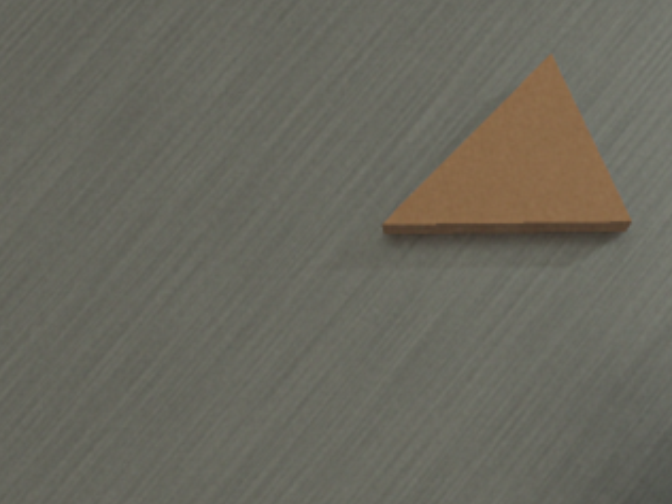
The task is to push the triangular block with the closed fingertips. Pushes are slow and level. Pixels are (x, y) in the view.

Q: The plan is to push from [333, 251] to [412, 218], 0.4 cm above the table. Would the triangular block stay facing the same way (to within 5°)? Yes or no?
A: Yes
